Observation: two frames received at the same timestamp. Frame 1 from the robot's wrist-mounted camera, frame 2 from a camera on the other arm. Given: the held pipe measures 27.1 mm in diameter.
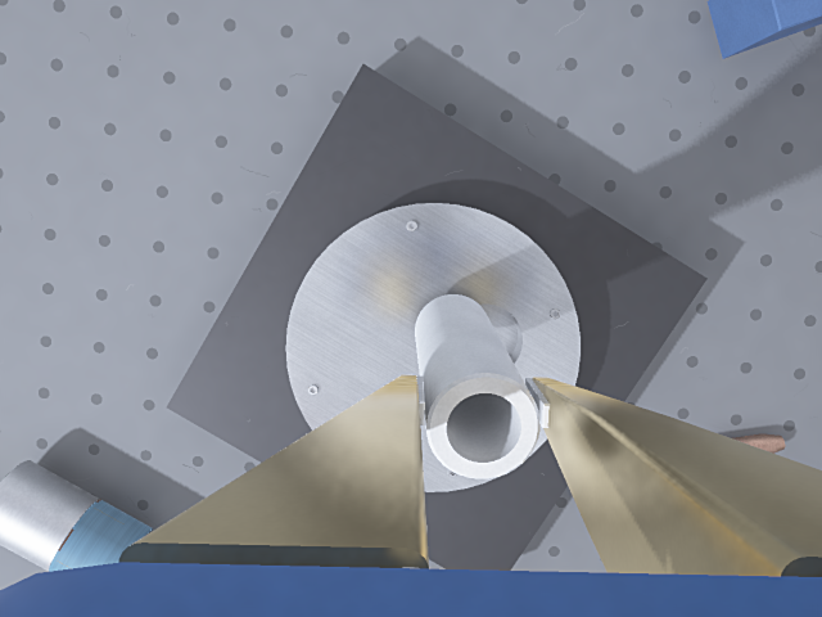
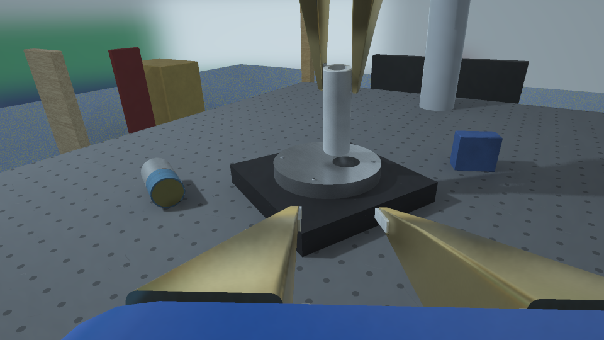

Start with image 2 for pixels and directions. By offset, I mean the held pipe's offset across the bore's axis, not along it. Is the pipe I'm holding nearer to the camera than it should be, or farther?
It's farther than it should be.
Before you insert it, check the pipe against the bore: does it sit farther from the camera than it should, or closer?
Farther
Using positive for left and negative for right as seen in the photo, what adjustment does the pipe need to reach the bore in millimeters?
-10.1 mm
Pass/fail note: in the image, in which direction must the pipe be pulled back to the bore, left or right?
Right
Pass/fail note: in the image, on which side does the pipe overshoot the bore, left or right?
Left
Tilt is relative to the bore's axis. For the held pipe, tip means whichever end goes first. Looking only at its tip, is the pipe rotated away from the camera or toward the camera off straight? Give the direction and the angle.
Away from the camera, 6°
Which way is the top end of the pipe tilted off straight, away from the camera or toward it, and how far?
Toward the camera, 6 degrees
